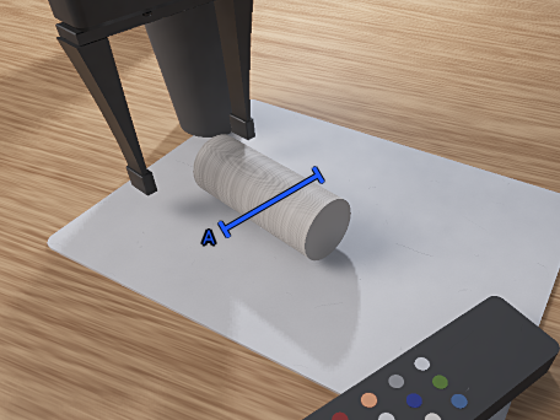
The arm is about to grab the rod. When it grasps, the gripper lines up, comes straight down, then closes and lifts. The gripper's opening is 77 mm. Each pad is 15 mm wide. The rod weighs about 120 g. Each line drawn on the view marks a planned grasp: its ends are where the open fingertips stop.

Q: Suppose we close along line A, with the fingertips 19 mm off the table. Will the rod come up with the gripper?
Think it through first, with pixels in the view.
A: Open fingertips: [224, 229] and [318, 175]
Way in: clear.
The fingers overlap it by 22 mm from their tips.
Width at the pads: 40 mm
Once gripped, the pads press on it head-on.
Weight: about 120 g
Center of mass: [269, 194], 5 mm horizontally from the middle of where it's gripped
The pads can hold that.
Answer: Yes.
